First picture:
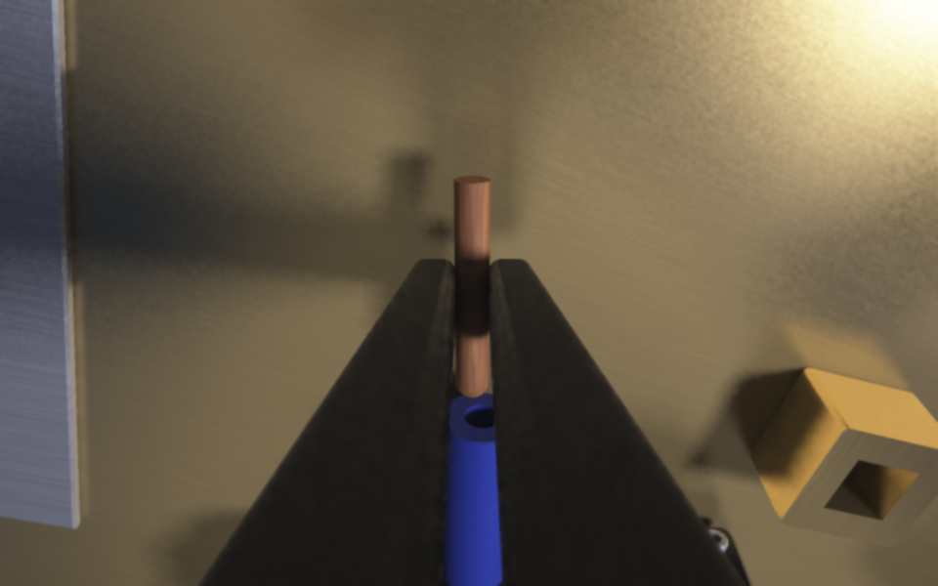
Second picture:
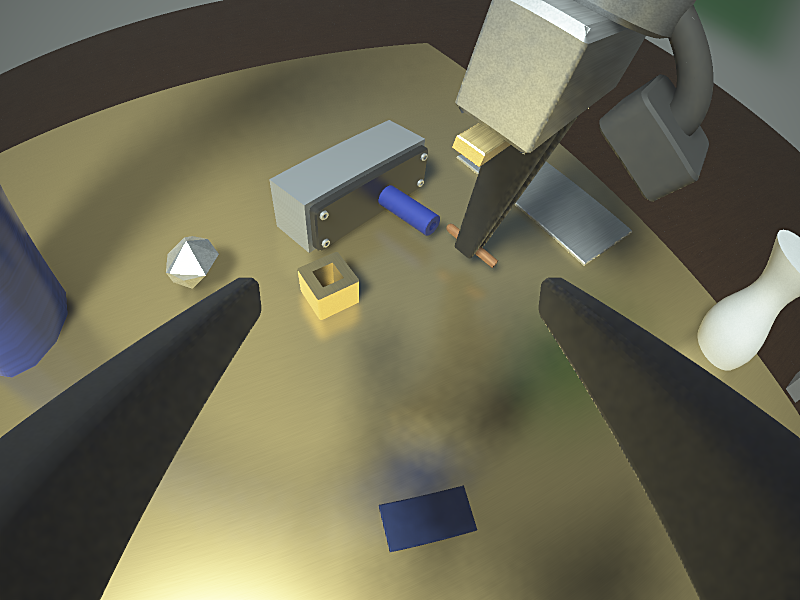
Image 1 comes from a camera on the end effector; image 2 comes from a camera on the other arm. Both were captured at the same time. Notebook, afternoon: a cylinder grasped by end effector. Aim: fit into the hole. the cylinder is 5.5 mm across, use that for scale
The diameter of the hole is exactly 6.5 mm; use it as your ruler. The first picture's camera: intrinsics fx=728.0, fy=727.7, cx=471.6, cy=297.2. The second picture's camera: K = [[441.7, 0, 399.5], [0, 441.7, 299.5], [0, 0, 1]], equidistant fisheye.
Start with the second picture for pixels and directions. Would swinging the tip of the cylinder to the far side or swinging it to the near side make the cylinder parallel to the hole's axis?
Far side

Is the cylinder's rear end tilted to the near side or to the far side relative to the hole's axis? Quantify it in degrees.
Far side, 9°

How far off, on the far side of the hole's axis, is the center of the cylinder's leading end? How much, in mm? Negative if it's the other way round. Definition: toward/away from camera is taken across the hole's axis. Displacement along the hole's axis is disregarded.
-2.3

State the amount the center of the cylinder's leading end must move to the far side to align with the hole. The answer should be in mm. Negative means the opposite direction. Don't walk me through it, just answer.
2.3

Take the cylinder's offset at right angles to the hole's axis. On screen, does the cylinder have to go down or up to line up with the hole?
Down

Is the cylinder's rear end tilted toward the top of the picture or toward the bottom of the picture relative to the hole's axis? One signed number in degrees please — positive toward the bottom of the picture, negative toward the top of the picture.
5

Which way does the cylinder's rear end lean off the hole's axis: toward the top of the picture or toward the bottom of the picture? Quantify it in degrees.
Down, 5°
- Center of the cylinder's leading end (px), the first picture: (472, 395)
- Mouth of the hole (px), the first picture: (482, 416)
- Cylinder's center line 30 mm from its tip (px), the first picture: (472, 219)
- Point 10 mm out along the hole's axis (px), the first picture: (484, 371)
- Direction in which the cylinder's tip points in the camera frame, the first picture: [0.00, 0.94, 0.35]
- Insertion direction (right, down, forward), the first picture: [-0.04, 0.86, 0.51]
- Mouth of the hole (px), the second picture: (432, 225)
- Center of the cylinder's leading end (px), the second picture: (447, 225)
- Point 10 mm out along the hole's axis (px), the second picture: (445, 234)
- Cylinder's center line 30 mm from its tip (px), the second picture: (486, 257)
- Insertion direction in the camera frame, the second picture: [-0.73, -0.58, 0.36]
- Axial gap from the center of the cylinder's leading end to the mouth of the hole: 8.7 mm
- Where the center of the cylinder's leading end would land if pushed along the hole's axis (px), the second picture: (436, 217)
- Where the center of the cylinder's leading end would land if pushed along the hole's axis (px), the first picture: (470, 435)
